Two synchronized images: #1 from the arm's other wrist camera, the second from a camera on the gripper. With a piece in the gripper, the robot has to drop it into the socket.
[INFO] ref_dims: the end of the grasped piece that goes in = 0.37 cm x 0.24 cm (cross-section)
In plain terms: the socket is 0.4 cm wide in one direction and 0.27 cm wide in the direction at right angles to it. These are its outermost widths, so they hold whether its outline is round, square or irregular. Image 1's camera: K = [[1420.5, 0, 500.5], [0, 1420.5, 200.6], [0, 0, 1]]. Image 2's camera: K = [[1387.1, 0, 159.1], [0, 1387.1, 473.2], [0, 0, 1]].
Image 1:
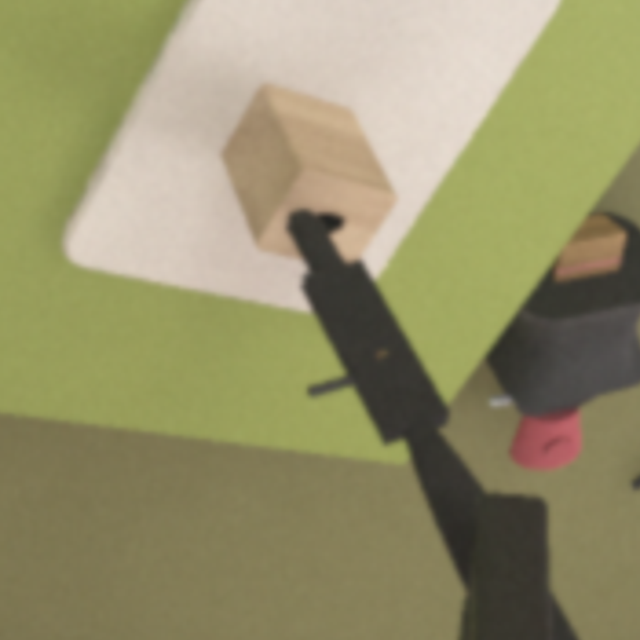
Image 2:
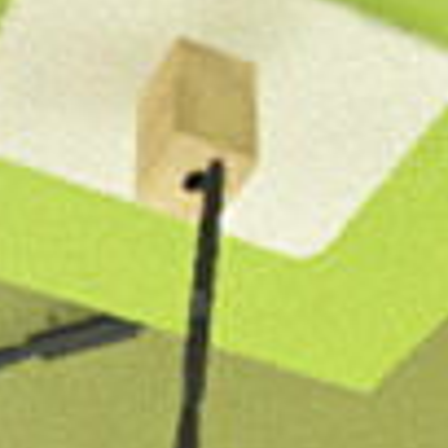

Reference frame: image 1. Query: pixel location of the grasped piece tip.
[298, 214]
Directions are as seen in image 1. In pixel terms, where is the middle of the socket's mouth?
[327, 222]
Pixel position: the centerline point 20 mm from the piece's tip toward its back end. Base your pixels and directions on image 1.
[377, 357]
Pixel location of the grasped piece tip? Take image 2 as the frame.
[216, 165]
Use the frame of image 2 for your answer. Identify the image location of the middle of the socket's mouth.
[194, 181]
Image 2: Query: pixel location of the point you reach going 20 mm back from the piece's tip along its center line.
[200, 315]
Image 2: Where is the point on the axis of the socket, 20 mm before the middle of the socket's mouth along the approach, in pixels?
[192, 318]
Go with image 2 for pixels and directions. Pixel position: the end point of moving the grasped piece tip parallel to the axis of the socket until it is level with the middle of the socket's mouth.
[216, 159]
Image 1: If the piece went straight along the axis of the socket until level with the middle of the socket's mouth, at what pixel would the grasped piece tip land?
[295, 209]
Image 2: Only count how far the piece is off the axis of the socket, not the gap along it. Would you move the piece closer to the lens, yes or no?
No
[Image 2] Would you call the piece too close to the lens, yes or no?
Yes
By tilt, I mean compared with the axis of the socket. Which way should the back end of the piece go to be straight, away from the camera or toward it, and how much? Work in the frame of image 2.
Toward the camera, 6 degrees.
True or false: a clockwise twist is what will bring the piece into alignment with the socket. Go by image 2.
True
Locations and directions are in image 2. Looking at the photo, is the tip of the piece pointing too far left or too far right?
It's pointing too far right.
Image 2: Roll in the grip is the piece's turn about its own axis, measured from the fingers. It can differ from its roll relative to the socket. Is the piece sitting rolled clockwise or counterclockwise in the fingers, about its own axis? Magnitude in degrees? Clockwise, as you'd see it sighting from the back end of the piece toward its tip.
Hard to tell from this view: probably between 26 deg clockwise and 5 deg counterclockwise. A closer look or another angle would help.
